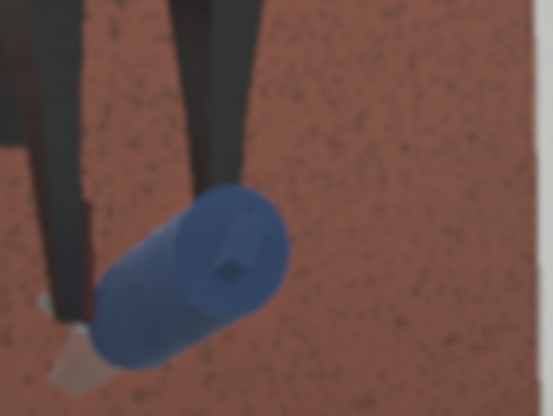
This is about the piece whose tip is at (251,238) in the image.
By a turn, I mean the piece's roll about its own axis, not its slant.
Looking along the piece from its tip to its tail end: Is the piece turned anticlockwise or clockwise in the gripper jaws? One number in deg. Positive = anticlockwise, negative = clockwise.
-27
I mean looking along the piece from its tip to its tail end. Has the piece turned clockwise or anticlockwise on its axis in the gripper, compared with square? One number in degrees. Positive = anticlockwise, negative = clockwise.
-27
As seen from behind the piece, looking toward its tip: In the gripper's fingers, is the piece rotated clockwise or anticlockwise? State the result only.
anticlockwise
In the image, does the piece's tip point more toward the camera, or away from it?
toward
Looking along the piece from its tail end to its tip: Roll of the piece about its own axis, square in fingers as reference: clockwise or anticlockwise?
anticlockwise
